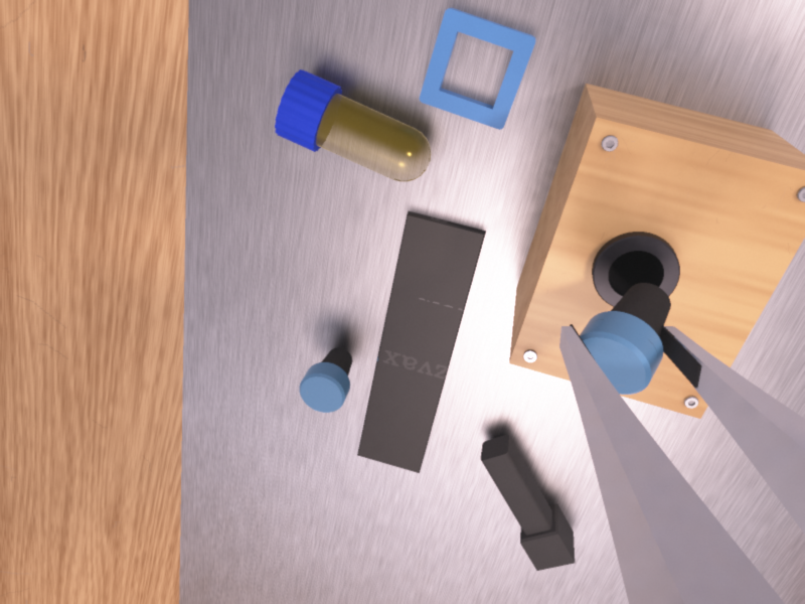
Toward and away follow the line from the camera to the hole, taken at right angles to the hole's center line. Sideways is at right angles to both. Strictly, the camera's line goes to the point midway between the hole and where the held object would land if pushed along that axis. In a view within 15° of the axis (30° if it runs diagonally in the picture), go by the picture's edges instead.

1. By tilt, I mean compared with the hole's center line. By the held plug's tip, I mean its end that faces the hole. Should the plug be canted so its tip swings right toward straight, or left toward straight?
Left

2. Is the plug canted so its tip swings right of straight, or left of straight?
Right

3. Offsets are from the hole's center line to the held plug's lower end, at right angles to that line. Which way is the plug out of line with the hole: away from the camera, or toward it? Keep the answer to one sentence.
It is out of line away from the camera.

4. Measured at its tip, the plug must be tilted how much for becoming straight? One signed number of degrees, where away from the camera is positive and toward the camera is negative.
+4°

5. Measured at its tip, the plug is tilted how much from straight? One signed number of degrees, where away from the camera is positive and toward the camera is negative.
-4°

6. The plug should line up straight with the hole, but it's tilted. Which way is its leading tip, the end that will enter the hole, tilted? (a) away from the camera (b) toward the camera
b

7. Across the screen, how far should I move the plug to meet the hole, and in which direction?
1.3 mm to the left

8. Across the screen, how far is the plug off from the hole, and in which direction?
1.3 mm to the right

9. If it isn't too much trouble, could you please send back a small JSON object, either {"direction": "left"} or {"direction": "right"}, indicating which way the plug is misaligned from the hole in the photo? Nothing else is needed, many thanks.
{"direction": "right"}
